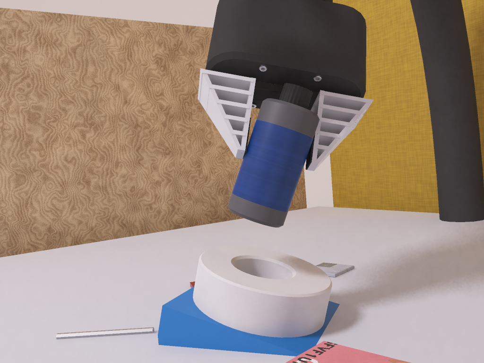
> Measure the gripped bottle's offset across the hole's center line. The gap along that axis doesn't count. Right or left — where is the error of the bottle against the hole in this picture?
Left
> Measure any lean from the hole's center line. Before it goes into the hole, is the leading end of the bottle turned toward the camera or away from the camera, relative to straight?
toward
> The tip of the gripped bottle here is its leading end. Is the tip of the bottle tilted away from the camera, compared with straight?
No
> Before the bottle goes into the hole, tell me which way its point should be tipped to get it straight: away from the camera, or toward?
Away
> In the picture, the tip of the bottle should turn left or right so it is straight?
right
